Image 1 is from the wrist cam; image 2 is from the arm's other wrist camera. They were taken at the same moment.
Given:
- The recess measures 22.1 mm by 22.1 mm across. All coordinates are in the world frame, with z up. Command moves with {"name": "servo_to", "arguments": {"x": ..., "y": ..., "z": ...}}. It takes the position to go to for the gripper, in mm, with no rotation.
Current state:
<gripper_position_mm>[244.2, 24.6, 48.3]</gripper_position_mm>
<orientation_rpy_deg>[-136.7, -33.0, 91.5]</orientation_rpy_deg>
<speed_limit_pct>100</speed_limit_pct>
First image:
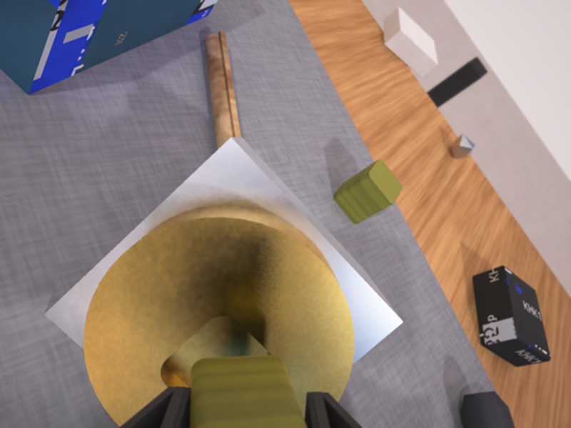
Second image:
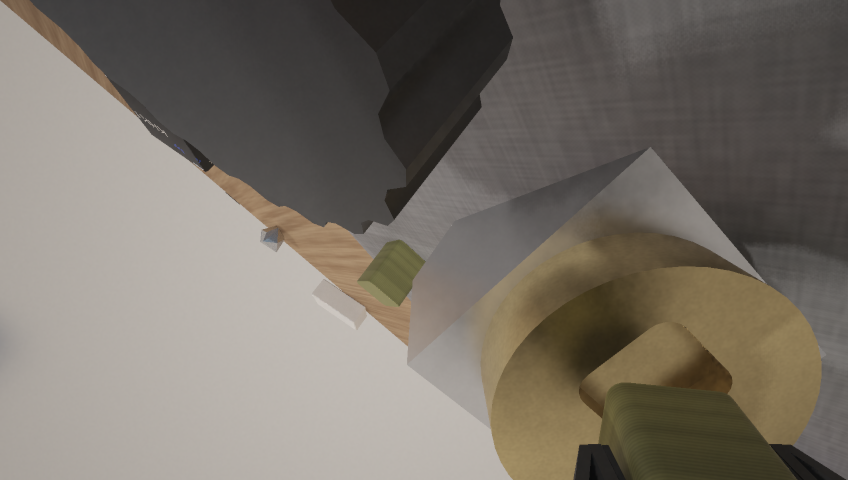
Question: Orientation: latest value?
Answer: [-136.7, -33.0, 91.5]
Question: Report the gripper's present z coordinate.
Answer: 48.3
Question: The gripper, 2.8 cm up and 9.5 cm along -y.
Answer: {"name": "servo_to", "arguments": {"x": 244.2, "y": -70.4, "z": 76.3}}
